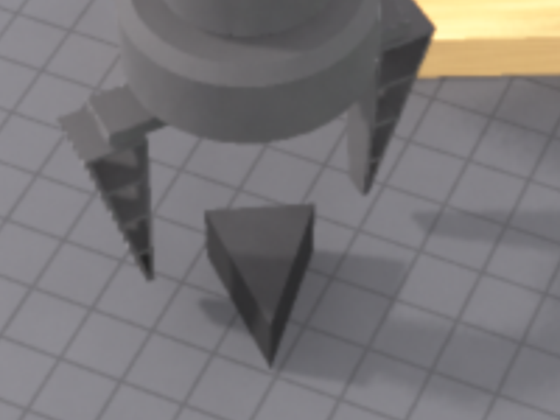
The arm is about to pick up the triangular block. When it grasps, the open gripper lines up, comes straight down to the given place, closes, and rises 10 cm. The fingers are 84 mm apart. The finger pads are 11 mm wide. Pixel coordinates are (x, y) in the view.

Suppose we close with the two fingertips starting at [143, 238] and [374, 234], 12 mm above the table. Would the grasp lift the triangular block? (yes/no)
yes
